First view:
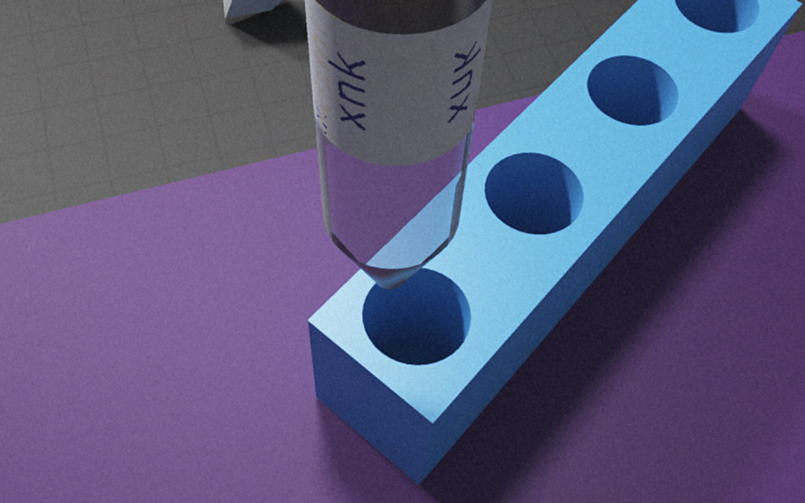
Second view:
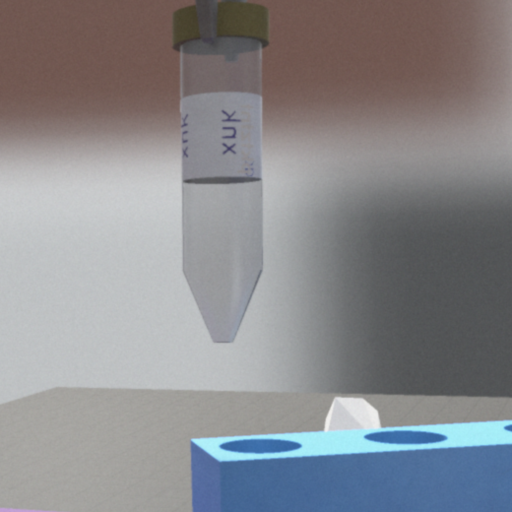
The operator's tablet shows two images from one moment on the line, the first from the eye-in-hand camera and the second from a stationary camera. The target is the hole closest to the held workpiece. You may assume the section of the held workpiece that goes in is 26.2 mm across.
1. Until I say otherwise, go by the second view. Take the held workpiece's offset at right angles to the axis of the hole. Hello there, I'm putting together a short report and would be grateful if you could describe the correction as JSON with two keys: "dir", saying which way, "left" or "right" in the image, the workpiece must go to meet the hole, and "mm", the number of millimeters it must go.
{"dir": "right", "mm": 11.5}
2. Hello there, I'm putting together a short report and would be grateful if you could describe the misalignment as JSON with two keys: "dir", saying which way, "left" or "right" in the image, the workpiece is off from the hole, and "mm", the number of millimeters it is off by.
{"dir": "left", "mm": 11.5}
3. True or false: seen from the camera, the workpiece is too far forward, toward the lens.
True
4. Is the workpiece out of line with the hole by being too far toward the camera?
Yes
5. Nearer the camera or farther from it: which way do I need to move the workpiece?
Farther from it.
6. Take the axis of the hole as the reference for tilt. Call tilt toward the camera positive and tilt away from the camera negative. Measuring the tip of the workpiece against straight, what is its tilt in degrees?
+3°
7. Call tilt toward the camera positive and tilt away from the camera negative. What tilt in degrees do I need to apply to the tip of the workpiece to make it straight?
-3°
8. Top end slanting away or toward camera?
away
